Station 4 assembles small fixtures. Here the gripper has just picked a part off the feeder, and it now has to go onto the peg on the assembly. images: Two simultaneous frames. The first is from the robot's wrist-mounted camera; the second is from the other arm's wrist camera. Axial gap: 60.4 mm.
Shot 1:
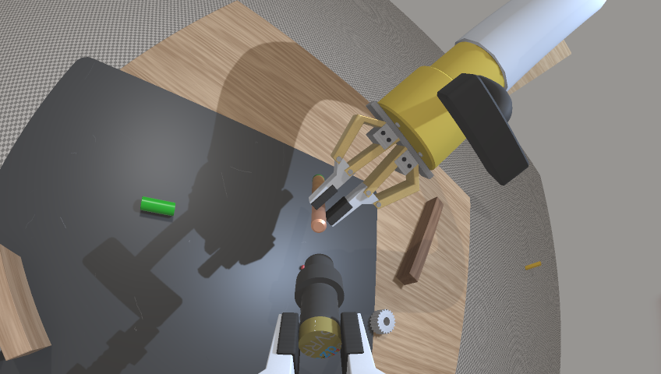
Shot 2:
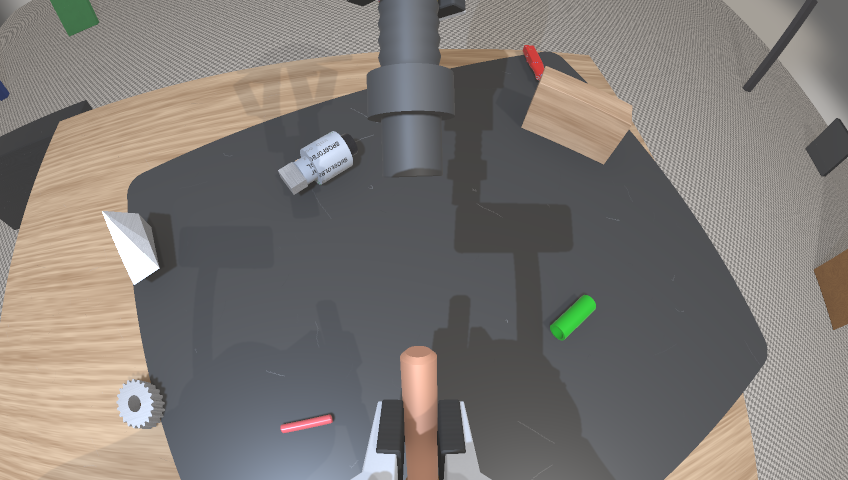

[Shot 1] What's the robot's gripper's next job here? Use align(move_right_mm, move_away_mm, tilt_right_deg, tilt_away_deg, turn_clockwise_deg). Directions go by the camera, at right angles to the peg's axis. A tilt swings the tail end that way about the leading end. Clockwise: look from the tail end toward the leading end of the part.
align(0.0, 0.0, 0, 0, 0)
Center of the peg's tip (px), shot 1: (318,226)
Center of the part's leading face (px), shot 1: (319,265)
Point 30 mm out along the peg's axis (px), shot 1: (318,244)
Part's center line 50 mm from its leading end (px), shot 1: (319,317)
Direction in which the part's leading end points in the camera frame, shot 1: [-0.03, -0.30, 0.95]
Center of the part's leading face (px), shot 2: (412,176)
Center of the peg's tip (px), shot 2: (418,351)
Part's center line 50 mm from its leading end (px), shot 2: (408,26)
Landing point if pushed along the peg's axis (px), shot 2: (418,351)
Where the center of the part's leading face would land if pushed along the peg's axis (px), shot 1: (318,226)
